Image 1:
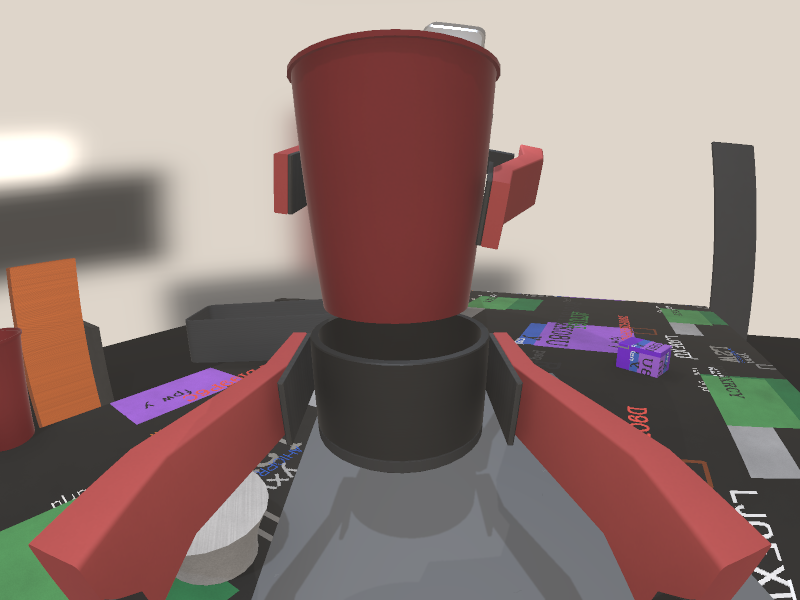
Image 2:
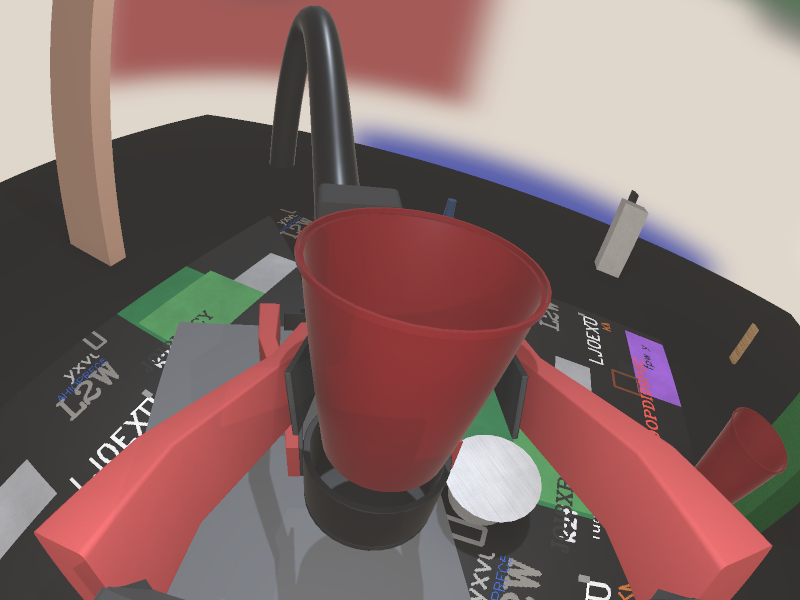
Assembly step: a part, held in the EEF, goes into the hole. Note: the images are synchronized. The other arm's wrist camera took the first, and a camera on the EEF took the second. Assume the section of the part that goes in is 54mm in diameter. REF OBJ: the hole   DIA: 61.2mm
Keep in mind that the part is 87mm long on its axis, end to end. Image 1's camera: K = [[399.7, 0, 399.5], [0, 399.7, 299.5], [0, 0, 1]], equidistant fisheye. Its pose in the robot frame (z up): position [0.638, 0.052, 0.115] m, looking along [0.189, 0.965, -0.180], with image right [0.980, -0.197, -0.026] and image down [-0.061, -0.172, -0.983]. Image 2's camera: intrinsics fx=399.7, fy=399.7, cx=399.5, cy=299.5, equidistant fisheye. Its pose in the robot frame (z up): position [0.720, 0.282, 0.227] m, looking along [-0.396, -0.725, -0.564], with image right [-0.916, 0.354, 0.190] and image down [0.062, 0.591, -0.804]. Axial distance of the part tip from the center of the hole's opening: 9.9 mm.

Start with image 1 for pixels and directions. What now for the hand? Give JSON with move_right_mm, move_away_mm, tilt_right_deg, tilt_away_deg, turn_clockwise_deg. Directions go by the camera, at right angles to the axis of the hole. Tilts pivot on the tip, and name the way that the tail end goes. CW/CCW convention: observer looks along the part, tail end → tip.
{"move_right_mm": 1.3, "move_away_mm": -2.2, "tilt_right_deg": 0, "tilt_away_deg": 0, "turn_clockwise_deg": 0}
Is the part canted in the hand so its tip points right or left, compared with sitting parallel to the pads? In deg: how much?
9° right
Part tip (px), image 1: (396, 302)
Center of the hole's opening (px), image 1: (399, 329)
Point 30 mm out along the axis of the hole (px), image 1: (399, 249)
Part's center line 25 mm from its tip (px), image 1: (395, 235)
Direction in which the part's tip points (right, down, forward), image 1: [0.01, 0.97, 0.24]
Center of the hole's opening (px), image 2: (378, 447)
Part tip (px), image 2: (385, 438)
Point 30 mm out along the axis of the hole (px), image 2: (388, 403)
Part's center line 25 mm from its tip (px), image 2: (394, 398)
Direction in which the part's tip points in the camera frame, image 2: [-0.16, 0.84, 0.52]
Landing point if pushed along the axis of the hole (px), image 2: (382, 451)
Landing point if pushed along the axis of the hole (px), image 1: (396, 327)
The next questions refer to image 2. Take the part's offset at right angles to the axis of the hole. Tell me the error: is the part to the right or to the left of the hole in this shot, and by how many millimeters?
To the right, 2.0 millimeters
